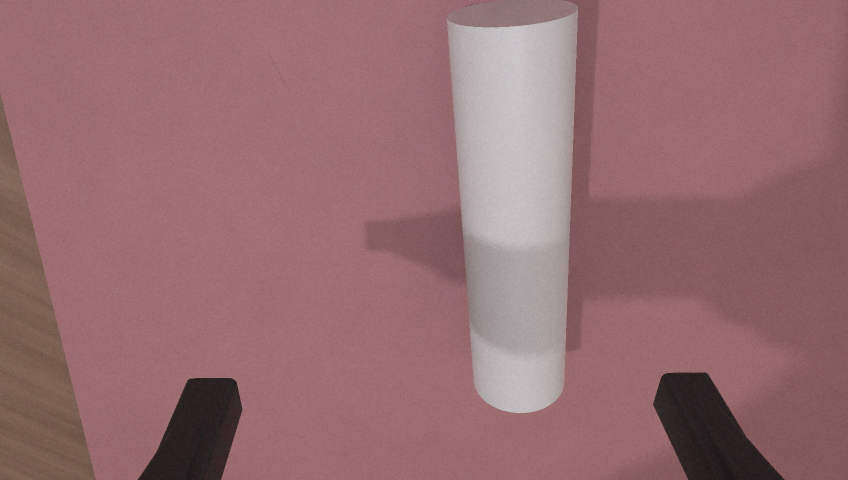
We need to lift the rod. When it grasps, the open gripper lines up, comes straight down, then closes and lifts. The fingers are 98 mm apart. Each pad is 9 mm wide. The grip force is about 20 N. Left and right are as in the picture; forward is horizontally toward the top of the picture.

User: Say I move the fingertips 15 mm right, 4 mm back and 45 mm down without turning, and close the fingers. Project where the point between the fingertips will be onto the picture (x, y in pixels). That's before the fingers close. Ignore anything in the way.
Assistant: (488, 290)

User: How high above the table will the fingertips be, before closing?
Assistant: 33 mm

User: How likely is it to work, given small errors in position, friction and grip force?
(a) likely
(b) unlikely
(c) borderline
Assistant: b
